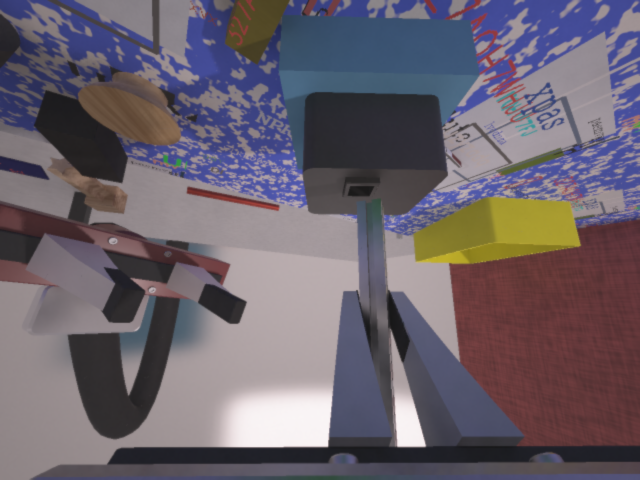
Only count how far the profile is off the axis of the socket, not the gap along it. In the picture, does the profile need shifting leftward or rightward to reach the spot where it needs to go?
It needs shifting leftward.

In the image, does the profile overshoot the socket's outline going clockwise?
No.

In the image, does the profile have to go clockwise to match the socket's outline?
Yes.

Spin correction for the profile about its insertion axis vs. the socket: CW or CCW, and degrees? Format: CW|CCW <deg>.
CW 21

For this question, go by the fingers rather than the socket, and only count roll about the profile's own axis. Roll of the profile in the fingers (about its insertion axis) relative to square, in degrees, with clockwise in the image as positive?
-21°

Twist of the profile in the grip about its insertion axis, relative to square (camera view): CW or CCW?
CCW

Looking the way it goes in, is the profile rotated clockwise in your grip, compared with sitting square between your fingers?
No
